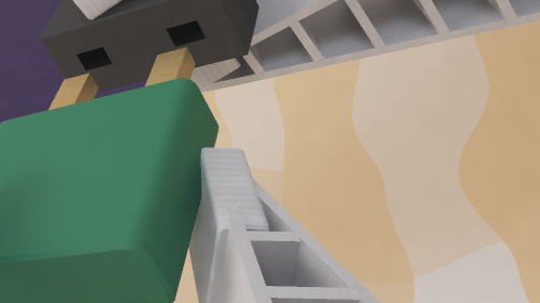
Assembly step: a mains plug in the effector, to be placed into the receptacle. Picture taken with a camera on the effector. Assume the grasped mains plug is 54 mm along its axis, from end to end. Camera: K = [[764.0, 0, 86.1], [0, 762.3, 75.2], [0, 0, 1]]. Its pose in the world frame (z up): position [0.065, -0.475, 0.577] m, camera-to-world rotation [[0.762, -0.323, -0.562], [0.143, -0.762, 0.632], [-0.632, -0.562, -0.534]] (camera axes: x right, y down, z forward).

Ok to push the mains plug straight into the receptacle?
Yes. It's lined up and straight, so guide it straight in.
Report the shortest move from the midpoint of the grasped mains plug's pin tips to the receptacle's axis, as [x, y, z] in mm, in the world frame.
[-0.1, -0.1, -0.2]
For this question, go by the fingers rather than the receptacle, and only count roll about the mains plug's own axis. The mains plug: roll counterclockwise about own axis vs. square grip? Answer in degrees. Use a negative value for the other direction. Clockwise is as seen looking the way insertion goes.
32
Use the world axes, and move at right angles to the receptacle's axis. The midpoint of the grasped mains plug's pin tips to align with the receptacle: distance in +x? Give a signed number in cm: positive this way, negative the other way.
0.0
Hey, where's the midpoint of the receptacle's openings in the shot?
[138, 46]
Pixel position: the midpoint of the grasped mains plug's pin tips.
[127, 70]
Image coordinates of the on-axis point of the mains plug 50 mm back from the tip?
[42, 266]
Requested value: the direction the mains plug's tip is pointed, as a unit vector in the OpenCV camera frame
[0.30, -0.60, 0.74]
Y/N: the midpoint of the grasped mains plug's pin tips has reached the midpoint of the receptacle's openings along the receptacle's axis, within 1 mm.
no
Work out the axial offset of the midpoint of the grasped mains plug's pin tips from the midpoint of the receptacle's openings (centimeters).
0.9 cm
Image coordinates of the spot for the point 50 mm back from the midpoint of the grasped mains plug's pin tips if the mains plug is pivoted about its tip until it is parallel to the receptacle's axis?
[42, 266]
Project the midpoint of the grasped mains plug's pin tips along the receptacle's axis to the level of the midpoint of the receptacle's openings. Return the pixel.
[138, 45]
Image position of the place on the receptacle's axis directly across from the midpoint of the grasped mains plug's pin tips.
[127, 71]
